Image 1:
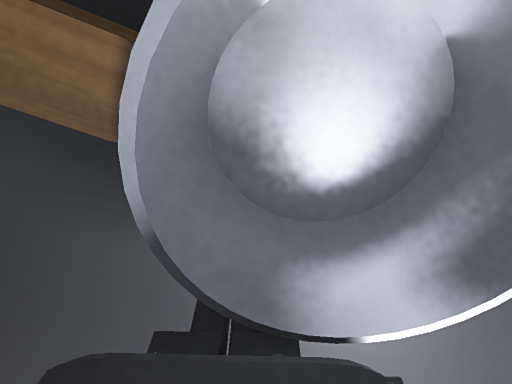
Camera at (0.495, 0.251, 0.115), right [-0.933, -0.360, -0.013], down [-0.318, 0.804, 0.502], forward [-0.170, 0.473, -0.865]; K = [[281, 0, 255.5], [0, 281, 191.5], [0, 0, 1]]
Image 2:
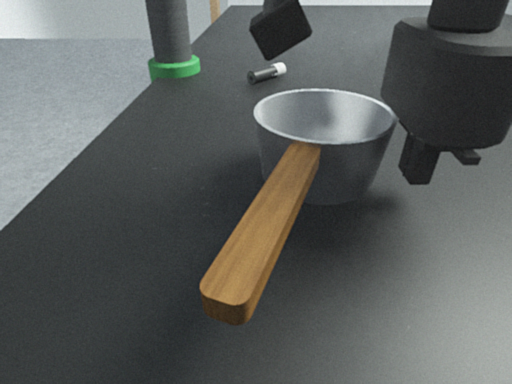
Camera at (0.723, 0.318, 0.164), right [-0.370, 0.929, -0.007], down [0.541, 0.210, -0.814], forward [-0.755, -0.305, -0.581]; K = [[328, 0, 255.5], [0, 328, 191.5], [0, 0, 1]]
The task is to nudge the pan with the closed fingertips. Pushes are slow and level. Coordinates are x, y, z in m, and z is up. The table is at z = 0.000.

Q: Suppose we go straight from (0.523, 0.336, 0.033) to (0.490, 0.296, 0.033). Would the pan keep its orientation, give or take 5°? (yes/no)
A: yes
